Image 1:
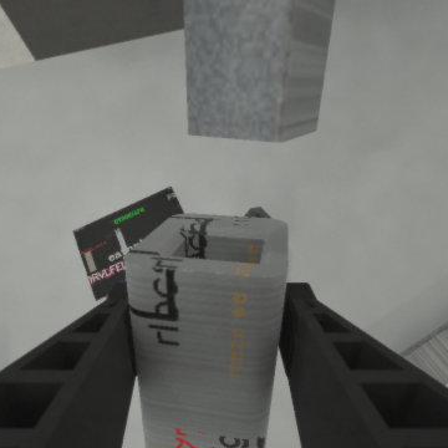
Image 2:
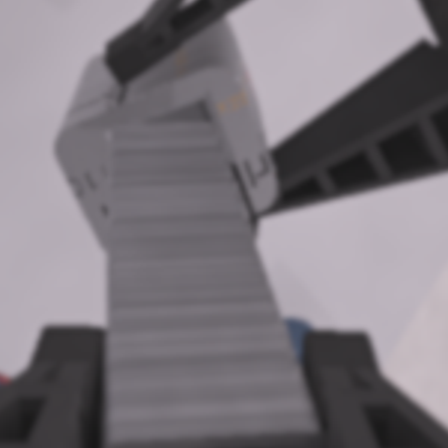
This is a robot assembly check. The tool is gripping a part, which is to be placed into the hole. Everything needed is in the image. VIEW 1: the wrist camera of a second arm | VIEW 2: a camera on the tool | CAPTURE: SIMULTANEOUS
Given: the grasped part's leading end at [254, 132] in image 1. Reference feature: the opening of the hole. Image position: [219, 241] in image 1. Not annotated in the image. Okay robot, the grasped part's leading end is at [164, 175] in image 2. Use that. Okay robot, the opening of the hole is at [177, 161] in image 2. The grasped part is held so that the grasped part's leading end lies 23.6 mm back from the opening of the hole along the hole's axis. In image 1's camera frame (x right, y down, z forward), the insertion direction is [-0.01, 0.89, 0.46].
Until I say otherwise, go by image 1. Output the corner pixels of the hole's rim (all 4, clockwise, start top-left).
[189, 226], [265, 232], [259, 260], [165, 252]
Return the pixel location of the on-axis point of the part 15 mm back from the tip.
[259, 40]
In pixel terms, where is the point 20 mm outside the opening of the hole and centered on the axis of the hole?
[222, 150]
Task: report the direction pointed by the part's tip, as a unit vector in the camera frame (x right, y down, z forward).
[0.00, 0.85, 0.53]
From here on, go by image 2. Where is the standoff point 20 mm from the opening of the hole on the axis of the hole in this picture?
[175, 198]
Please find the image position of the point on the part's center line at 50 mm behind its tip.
[182, 301]
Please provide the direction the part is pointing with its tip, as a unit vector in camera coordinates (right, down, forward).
[-0.07, -0.53, 0.84]
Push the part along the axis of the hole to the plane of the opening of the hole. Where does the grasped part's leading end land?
[167, 133]
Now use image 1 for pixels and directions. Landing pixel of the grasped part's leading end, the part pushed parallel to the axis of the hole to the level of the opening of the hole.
[247, 244]
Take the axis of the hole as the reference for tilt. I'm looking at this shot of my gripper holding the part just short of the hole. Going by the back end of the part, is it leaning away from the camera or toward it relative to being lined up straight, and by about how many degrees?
Toward the camera, 5°
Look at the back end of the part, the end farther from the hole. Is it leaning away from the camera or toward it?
Toward it
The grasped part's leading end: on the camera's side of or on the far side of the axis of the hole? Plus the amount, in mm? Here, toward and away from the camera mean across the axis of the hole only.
camera's side, 1 mm
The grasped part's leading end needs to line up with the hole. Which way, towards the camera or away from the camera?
away
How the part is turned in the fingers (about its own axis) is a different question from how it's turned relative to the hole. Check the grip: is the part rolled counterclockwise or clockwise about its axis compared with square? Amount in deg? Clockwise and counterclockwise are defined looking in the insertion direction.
counterclockwise, 1°
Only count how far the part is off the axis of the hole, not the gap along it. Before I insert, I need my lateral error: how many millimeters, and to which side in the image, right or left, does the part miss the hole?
6 mm, right
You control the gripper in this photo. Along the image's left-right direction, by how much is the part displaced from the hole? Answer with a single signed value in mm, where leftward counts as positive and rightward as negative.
-6 mm
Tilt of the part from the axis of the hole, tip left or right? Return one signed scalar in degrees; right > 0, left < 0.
1
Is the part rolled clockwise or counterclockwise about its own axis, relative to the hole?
clockwise
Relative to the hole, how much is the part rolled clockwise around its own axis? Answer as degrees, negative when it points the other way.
21
